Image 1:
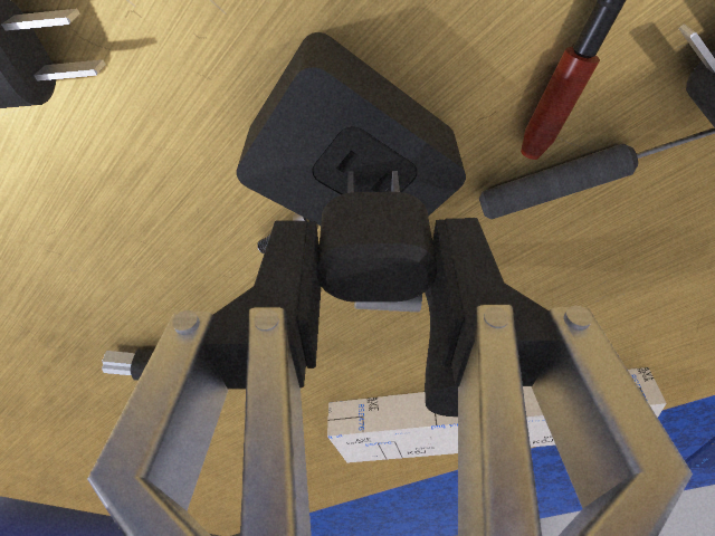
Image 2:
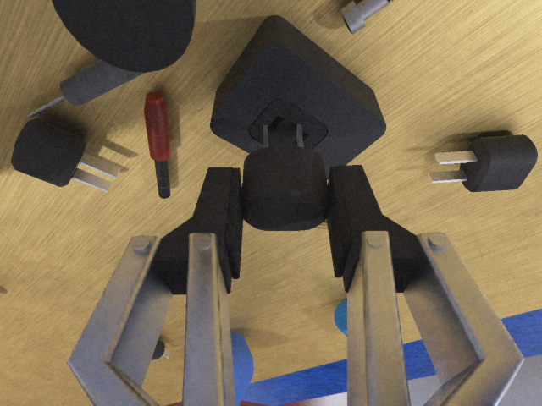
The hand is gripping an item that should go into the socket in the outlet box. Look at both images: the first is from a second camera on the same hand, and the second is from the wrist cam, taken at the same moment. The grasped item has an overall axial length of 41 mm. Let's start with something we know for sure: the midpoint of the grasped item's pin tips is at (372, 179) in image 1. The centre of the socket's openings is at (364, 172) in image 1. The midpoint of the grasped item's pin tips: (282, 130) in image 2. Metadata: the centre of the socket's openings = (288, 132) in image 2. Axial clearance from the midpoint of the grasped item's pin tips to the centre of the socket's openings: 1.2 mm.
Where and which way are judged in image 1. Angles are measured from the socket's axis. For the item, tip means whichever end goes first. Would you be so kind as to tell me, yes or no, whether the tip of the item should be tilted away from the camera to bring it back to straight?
No

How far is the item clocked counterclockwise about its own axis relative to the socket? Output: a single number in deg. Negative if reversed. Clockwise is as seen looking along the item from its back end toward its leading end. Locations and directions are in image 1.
+37.5

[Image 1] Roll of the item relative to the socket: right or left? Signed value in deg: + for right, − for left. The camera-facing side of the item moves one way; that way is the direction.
-37.5

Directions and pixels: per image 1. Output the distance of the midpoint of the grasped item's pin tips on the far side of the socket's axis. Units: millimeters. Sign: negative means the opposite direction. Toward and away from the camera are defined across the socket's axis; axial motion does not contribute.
+1.6

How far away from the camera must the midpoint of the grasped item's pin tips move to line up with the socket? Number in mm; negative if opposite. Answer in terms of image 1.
-1.6
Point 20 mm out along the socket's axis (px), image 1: (365, 217)
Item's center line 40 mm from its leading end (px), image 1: (376, 278)
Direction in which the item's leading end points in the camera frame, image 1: [0.00, -0.71, 0.70]
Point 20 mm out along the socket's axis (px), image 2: (290, 167)
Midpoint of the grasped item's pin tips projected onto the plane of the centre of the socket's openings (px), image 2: (282, 128)
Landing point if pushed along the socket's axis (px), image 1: (372, 177)
